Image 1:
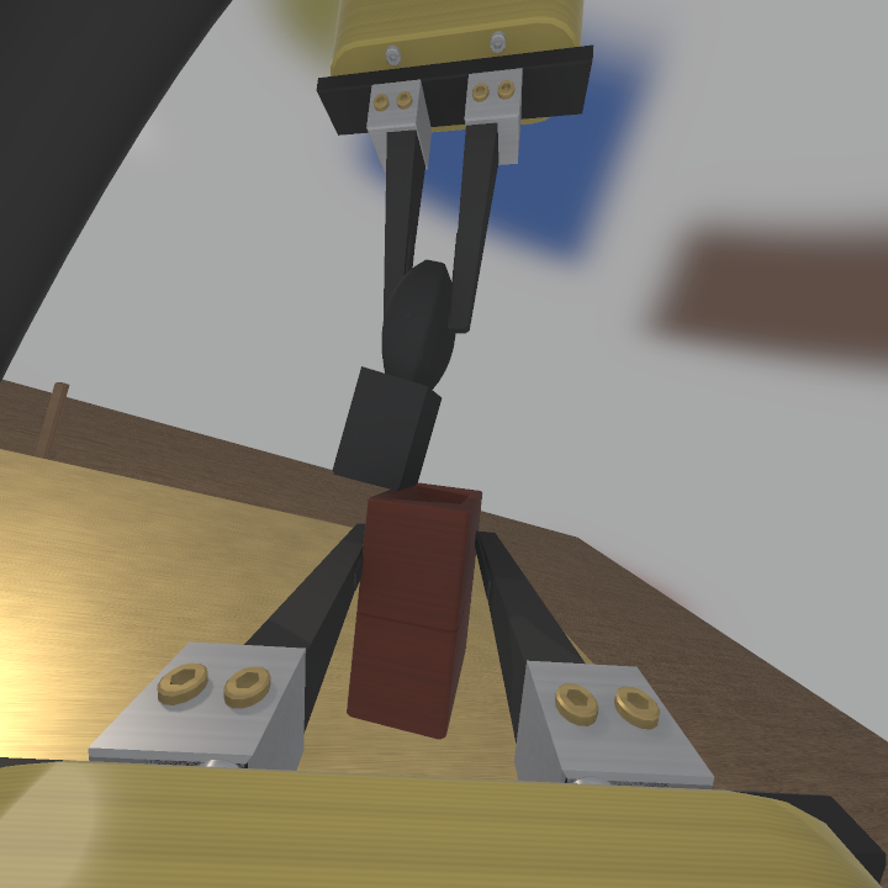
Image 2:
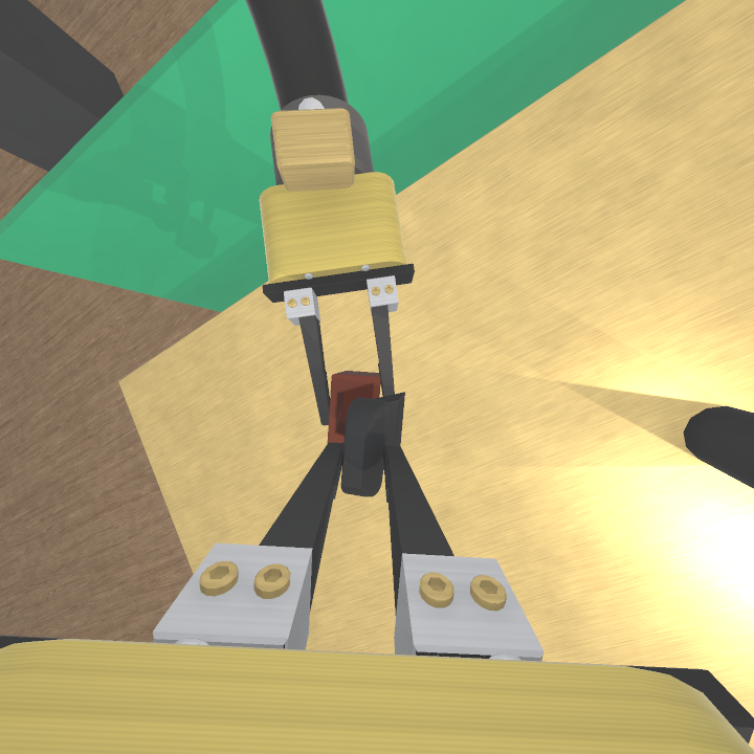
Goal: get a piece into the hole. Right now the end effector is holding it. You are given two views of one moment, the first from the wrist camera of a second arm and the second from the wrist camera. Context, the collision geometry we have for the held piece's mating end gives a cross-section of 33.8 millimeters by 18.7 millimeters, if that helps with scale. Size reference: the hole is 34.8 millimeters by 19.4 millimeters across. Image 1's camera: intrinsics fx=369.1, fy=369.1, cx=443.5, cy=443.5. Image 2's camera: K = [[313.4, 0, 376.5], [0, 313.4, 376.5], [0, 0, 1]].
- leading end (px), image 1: (381, 480)
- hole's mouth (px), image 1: (434, 493)
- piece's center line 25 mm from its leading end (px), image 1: (402, 406)
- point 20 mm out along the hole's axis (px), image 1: (440, 430)
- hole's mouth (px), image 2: (353, 414)
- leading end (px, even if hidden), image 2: (385, 420)
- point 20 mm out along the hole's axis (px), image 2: (350, 421)
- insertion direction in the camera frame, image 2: [0.01, -0.05, 1.00]
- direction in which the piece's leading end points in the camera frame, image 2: [0.19, -0.07, 0.98]
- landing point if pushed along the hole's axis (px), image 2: (385, 419)
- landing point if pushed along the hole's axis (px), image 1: (381, 486)

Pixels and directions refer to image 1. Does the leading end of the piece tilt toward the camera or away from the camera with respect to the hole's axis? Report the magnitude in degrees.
away, 1 degree

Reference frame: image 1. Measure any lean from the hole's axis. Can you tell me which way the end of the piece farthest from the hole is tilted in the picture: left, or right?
Right

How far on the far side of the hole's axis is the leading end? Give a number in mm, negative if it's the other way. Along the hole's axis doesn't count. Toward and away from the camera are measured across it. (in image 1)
6.4

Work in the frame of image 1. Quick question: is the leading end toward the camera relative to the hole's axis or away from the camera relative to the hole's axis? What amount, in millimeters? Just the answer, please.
away, 6.4 mm

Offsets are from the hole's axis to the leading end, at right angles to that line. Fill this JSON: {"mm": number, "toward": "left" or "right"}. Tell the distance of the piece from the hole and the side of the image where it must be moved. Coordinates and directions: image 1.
{"mm": 17.0, "toward": "right"}

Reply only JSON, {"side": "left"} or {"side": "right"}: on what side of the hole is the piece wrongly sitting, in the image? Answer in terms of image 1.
{"side": "left"}

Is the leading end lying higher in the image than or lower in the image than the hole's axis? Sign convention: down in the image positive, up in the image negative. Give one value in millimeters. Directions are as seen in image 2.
2.9

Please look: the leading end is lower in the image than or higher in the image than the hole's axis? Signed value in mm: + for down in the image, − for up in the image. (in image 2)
2.9
